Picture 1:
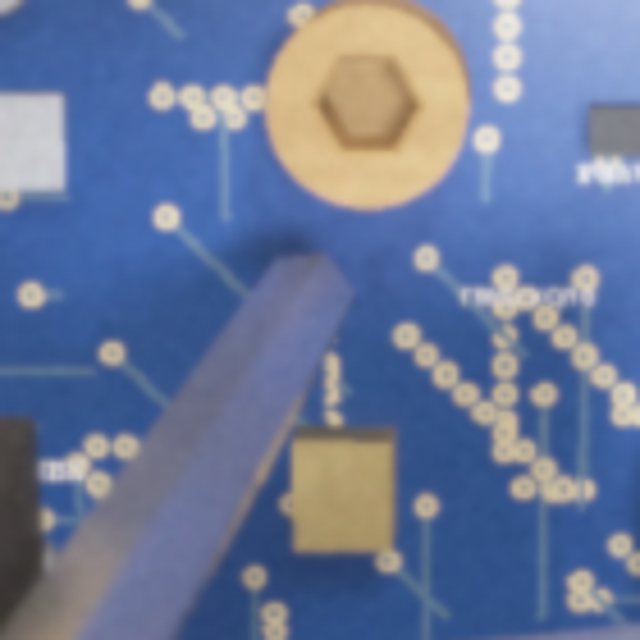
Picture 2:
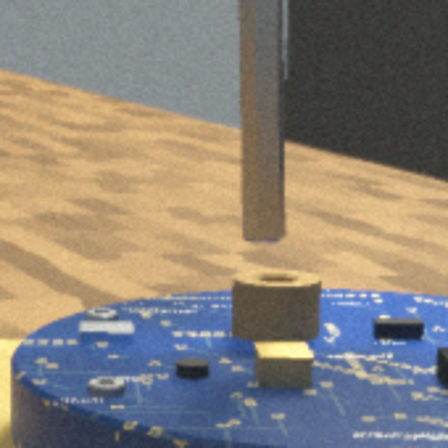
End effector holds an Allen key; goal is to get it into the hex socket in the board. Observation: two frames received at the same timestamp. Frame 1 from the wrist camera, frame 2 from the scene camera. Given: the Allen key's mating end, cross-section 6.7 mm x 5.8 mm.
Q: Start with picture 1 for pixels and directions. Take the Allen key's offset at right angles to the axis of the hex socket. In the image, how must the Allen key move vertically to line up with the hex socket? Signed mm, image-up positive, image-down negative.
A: +11.7 mm

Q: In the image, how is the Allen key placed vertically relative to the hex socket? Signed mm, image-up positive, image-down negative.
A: -11.7 mm

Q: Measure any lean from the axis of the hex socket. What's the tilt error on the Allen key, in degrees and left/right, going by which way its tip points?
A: 2° right

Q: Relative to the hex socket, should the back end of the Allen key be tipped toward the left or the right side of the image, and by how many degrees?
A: Toward the right side, 2 degrees

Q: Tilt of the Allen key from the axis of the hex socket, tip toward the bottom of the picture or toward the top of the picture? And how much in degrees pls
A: down, 1°
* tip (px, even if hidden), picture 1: [307, 296]
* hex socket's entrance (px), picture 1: [366, 107]
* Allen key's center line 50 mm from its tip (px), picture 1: [175, 509]
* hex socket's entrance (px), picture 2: [277, 277]
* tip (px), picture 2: [264, 240]
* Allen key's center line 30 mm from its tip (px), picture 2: [261, 36]
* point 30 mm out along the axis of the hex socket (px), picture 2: [283, 85]
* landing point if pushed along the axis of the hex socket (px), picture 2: [262, 292]
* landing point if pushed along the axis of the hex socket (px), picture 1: [317, 272]

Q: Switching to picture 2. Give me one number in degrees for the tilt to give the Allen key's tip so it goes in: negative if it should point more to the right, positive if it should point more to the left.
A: +2°

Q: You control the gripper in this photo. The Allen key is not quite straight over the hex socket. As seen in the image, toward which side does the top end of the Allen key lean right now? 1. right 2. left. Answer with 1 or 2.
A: 2
